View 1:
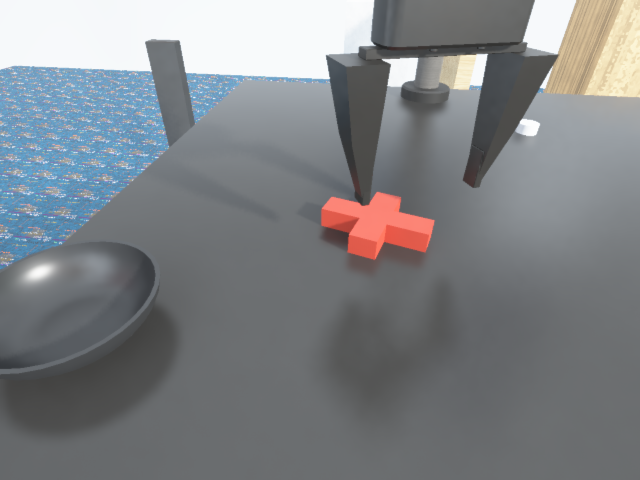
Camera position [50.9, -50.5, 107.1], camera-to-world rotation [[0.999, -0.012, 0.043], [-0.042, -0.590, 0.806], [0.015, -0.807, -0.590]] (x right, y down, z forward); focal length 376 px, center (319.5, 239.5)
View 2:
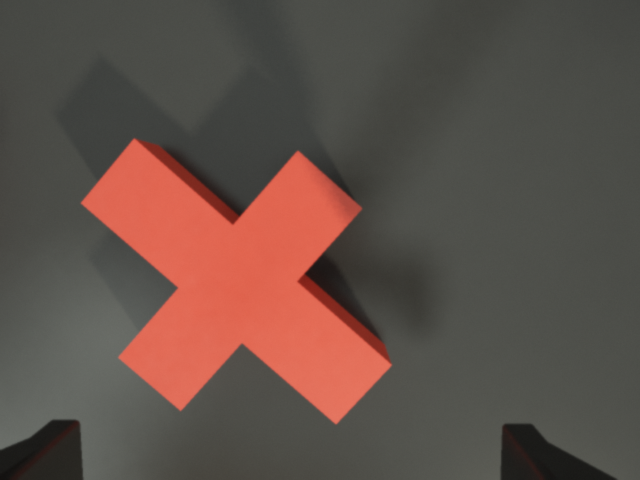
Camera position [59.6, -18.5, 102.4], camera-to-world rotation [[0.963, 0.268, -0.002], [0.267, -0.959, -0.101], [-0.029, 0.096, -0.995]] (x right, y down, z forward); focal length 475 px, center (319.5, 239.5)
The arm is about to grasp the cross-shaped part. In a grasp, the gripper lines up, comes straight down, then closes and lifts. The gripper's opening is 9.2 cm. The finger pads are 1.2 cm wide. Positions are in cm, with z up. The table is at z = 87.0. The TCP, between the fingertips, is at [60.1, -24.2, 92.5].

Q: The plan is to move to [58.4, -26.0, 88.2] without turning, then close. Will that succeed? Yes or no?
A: No
